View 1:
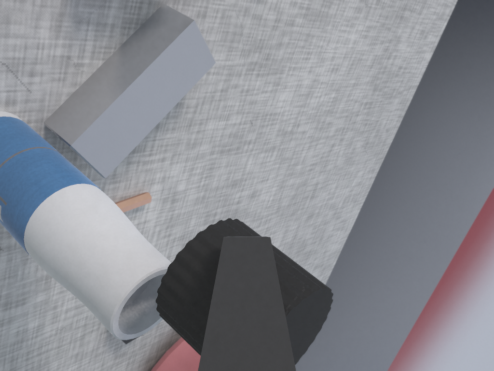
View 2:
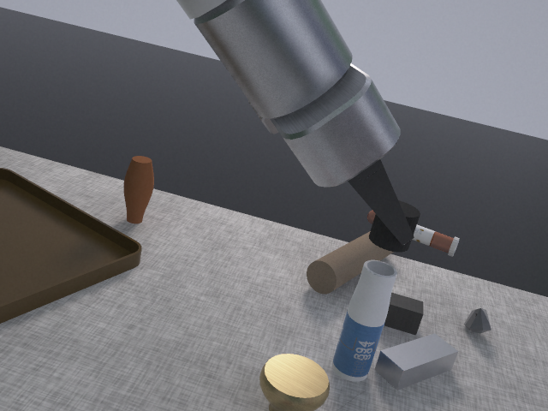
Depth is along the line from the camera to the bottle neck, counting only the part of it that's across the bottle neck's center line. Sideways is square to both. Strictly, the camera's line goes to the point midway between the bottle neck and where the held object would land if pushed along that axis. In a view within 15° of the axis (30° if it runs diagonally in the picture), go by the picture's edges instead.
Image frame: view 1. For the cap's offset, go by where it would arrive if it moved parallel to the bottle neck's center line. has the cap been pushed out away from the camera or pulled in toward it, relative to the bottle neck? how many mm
pulled in toward the camera, 12.5 mm
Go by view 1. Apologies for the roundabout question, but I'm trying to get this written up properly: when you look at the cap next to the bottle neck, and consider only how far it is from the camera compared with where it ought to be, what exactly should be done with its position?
Move it farther from the camera
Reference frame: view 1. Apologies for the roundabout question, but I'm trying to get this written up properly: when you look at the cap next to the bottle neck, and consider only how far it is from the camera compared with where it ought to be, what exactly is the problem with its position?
It's too close to the camera
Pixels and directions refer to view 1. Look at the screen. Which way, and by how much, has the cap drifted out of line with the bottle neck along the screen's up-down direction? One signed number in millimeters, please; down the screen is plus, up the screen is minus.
-14.8 mm
